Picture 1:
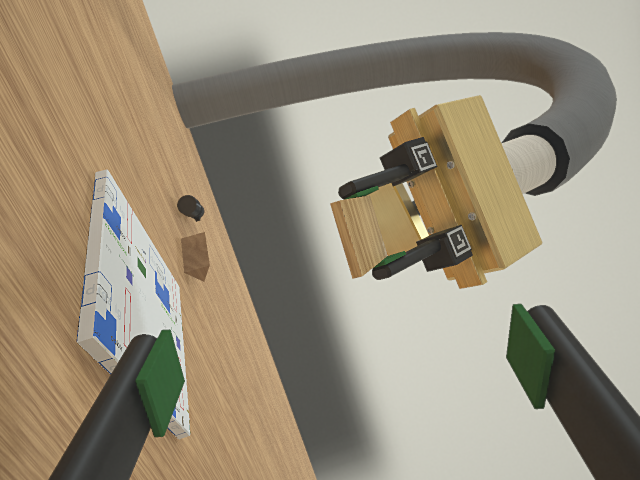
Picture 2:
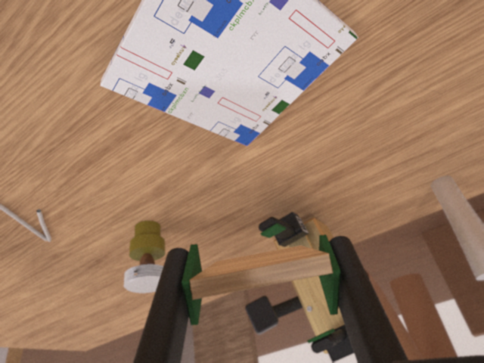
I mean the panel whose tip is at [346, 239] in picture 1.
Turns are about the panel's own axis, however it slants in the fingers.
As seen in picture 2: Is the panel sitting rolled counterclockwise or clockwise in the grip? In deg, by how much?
6 degrees counterclockwise
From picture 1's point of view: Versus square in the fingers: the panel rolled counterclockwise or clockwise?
Clockwise
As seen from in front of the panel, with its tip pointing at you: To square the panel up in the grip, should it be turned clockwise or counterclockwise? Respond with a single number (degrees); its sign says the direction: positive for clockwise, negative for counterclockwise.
-6
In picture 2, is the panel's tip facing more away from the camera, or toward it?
Away
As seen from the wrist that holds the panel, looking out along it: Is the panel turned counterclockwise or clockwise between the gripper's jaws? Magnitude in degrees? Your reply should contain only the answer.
6 degrees counterclockwise
